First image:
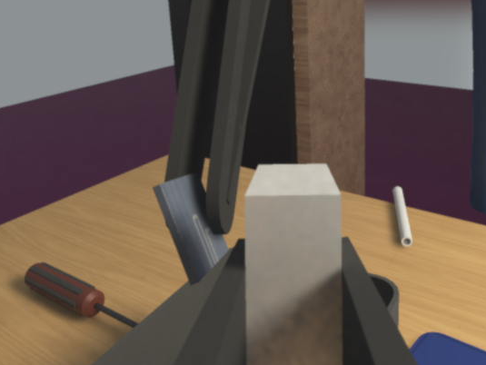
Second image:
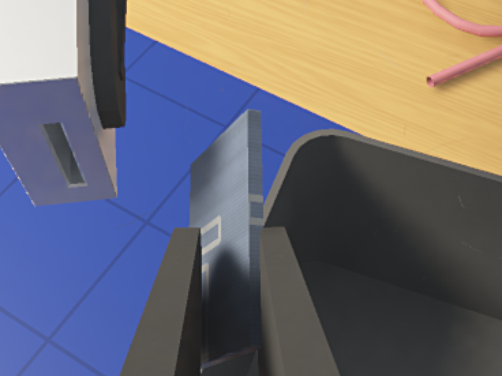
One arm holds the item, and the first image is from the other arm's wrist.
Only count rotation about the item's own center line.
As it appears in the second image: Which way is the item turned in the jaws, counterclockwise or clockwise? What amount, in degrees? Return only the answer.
clockwise, 21.8°
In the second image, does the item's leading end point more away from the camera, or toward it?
away
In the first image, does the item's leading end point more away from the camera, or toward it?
toward
